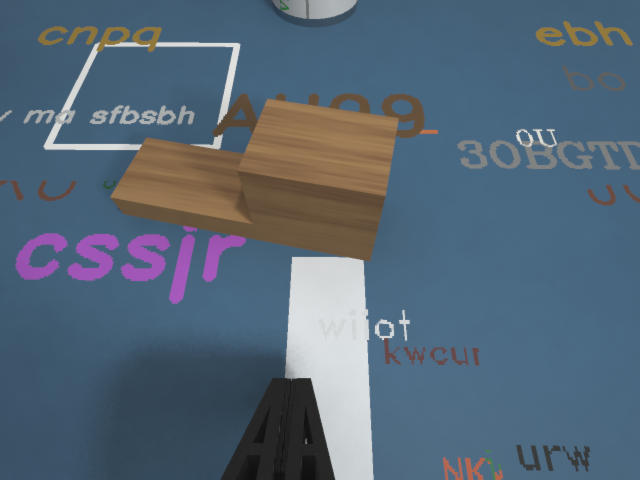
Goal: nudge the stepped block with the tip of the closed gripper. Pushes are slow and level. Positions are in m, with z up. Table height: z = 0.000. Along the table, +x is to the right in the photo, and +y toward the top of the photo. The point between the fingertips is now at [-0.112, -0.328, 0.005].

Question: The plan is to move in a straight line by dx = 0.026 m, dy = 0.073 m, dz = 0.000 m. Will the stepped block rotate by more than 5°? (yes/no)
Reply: yes

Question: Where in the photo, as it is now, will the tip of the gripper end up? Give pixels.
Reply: [361, 201]

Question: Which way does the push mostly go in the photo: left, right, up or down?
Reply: up

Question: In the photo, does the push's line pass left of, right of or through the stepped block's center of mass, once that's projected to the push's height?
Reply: Right of it

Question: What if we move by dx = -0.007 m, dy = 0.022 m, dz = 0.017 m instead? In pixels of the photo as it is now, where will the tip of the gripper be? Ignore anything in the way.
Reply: [268, 307]

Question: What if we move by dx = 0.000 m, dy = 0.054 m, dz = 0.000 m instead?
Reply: [297, 241]

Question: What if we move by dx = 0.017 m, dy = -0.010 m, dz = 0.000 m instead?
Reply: [348, 427]
